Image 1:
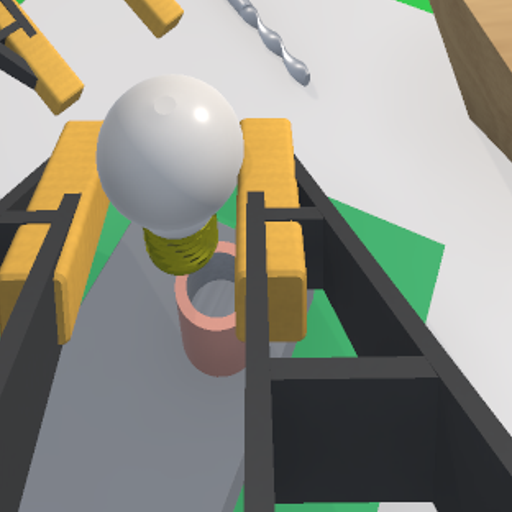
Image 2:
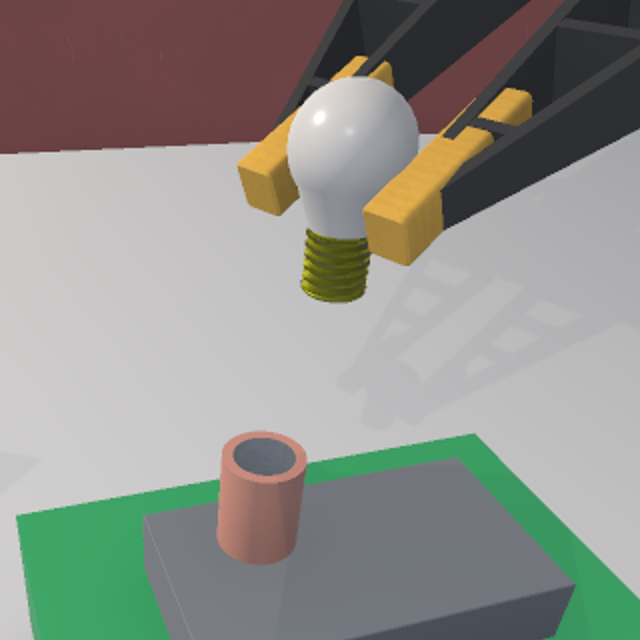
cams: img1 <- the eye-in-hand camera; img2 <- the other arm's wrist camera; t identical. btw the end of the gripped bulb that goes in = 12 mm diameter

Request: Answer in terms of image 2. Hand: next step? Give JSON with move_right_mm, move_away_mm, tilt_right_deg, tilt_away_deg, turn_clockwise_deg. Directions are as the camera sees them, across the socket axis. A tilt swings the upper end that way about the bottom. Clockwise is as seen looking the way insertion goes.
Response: {"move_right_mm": -9.2, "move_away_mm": -4.9, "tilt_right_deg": 0, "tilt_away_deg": 0, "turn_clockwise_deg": 0}
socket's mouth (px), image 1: (217, 283)
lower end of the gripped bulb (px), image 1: (182, 240)
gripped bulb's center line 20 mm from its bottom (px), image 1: (173, 170)
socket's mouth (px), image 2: (264, 456)
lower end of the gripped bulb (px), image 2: (332, 289)
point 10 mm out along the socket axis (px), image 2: (268, 415)
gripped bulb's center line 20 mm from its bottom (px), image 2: (347, 179)
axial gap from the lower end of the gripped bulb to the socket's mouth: 35.5 mm
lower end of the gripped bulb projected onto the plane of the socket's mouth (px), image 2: (311, 447)
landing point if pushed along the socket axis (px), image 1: (194, 335)
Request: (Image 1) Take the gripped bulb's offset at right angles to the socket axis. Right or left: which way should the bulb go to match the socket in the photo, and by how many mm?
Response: Right, 5.6 mm
